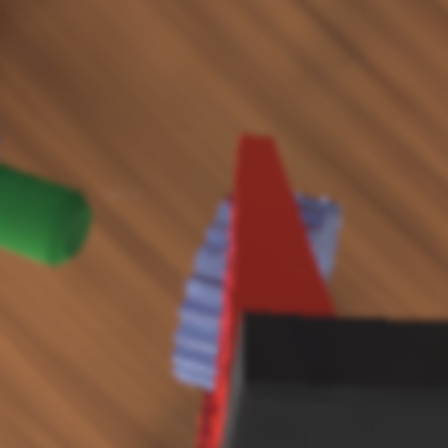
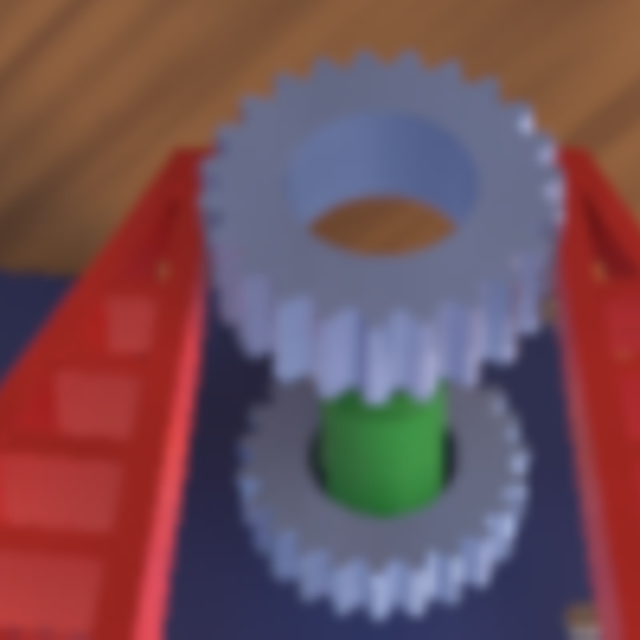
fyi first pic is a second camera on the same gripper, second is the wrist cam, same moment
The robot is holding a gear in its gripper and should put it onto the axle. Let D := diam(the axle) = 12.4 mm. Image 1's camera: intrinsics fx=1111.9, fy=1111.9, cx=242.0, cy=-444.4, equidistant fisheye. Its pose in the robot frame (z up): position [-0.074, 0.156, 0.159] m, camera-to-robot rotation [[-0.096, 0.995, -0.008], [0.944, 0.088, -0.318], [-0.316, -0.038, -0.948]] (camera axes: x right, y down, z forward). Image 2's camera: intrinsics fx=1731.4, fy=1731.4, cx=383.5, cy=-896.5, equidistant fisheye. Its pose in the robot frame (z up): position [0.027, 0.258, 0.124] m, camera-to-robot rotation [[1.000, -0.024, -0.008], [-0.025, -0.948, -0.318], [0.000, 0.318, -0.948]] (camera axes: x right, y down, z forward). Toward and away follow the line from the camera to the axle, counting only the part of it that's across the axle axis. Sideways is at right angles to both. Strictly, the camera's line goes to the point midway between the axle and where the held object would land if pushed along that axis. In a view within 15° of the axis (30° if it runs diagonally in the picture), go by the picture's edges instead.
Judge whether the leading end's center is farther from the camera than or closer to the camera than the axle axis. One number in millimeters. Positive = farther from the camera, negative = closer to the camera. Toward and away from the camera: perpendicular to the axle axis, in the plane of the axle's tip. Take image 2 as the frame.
-1.1
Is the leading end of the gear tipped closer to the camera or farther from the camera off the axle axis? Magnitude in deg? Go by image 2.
0.0 degrees
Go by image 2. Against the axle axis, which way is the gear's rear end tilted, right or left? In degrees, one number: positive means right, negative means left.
0.1
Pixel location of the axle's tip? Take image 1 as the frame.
(79, 232)
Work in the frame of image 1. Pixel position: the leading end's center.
(214, 280)
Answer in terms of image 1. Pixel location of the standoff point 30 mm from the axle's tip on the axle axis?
(280, 293)
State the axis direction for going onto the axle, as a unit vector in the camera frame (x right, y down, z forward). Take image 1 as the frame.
[-0.94, -0.11, 0.32]
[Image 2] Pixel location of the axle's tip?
(382, 363)
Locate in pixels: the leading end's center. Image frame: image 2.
(381, 263)
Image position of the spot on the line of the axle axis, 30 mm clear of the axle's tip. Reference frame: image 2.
(381, 199)
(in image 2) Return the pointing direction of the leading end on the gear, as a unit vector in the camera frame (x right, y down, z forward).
[0.00, 0.95, 0.32]
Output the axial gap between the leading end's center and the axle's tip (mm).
20.9 mm
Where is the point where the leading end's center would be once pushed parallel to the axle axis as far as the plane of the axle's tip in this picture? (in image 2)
(382, 372)
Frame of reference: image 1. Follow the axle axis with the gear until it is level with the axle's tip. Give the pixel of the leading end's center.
(76, 236)
